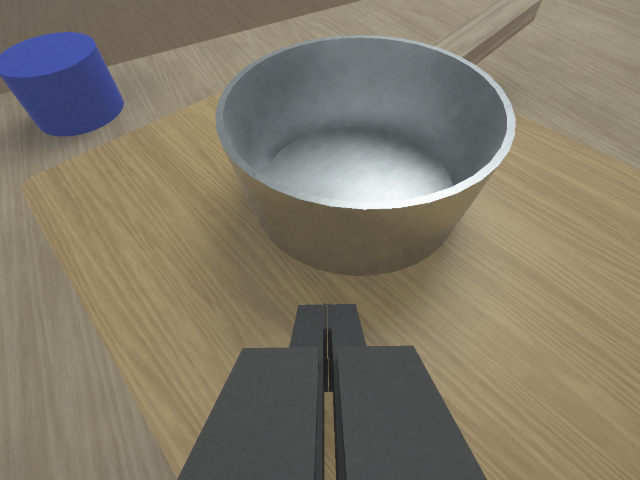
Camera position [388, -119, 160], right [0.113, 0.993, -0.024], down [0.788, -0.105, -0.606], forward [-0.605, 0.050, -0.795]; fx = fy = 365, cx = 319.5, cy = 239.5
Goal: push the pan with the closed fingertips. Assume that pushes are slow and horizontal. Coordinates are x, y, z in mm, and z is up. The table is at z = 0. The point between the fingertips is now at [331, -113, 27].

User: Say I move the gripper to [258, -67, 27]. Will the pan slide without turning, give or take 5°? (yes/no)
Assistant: no
